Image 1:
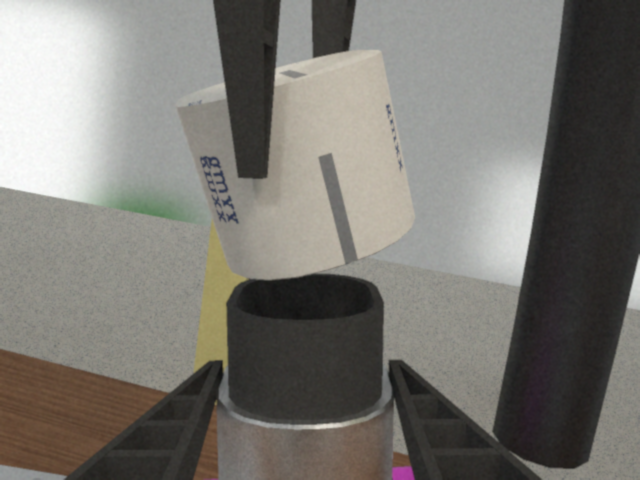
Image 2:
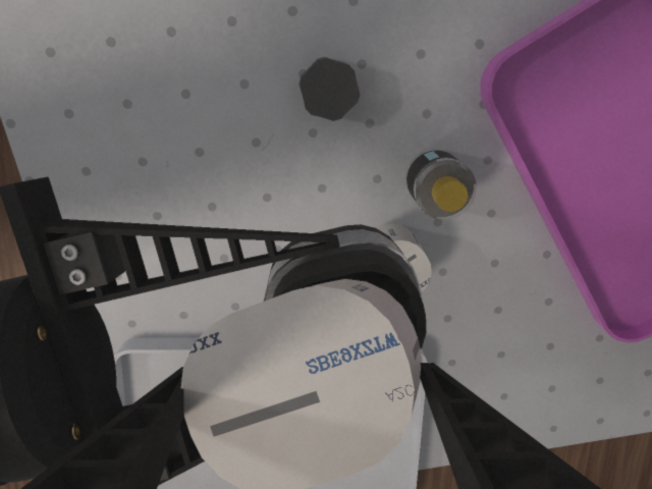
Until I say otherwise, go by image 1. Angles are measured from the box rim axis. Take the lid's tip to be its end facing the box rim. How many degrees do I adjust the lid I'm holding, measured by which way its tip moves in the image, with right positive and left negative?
-14°
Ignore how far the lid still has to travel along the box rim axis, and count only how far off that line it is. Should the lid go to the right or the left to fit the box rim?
It should go to the left.
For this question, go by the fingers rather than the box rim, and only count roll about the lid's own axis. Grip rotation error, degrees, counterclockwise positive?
+20°
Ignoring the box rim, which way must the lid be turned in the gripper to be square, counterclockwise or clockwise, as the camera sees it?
It must be turned clockwise in the gripper.
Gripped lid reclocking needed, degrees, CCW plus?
-20°
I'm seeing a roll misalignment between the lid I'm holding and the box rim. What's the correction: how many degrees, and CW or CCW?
8° CW
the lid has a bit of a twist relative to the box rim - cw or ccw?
ccw
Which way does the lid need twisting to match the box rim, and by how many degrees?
Clockwise, 8°
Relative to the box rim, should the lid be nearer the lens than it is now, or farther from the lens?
Farther
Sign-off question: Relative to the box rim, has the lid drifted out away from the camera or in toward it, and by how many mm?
In toward the camera, 7.7 mm
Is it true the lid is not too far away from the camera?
Yes
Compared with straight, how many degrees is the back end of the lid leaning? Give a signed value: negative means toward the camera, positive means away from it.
-11°
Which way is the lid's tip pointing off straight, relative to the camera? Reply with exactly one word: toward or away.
away
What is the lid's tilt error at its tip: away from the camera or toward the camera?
The tip is off by 11° away from the camera.
